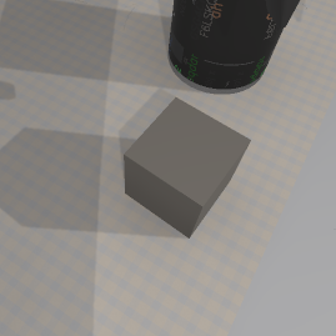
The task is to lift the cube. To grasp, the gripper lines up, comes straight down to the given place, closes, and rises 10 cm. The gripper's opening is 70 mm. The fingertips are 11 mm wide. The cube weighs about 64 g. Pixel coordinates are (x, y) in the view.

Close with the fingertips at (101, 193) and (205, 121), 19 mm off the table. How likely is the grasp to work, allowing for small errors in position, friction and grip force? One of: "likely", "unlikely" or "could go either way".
likely
